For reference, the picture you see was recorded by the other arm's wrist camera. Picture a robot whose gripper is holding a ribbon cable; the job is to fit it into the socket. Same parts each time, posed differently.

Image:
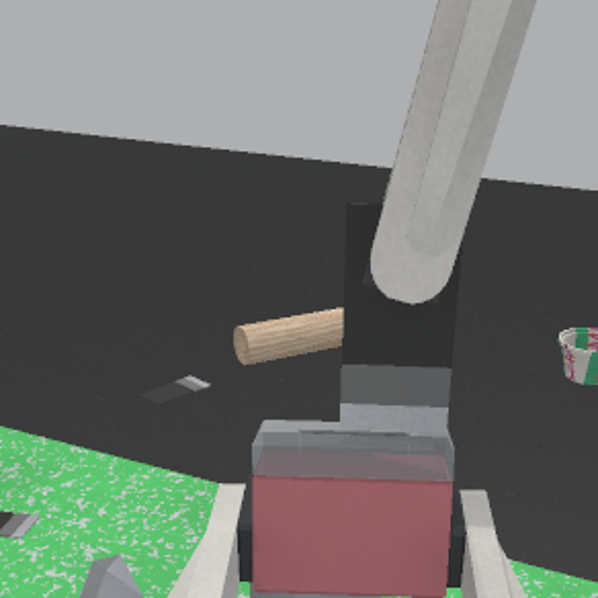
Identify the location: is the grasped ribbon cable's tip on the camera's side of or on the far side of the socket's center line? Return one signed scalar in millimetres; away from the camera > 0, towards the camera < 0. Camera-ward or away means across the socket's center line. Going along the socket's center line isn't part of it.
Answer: -3.7

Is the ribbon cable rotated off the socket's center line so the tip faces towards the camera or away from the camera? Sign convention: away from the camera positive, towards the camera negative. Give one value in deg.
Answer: 9

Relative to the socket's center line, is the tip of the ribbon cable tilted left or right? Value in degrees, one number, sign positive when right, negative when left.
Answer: -1
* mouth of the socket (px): [354, 432]

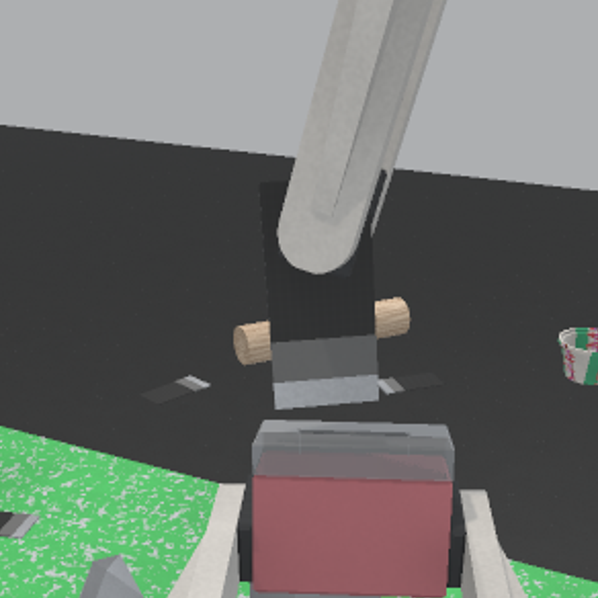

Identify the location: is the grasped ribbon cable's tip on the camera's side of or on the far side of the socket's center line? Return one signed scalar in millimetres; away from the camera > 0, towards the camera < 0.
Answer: -0.2

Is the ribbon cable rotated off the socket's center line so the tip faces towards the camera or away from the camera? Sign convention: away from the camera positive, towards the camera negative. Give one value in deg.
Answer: 1

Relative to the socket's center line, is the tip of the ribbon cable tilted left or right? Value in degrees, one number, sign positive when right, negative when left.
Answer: 4
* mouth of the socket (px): [354, 432]

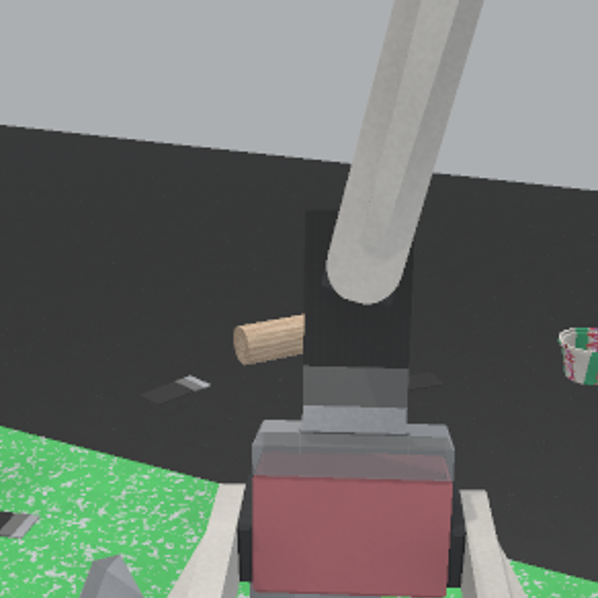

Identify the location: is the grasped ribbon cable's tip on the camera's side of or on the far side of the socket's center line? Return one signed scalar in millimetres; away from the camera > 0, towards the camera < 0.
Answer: 0.0

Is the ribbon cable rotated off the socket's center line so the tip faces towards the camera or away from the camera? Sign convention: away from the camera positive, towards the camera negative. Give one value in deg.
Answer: 0

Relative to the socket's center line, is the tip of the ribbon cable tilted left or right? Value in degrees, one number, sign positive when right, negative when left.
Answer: 0
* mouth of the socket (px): [354, 432]

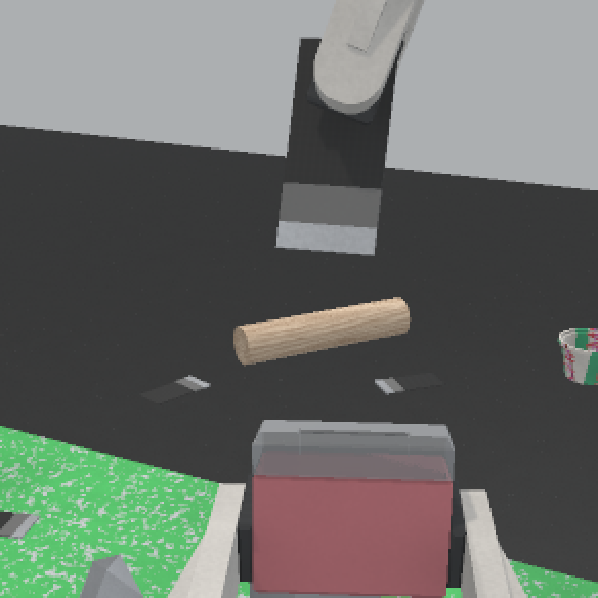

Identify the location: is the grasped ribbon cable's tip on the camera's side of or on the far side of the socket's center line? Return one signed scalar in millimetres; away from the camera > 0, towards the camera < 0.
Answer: 11.6

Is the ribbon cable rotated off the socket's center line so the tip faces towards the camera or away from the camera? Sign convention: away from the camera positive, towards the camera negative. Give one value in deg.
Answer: -14

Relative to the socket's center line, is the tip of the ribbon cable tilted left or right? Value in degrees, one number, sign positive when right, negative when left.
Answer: -6
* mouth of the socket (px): [354, 432]
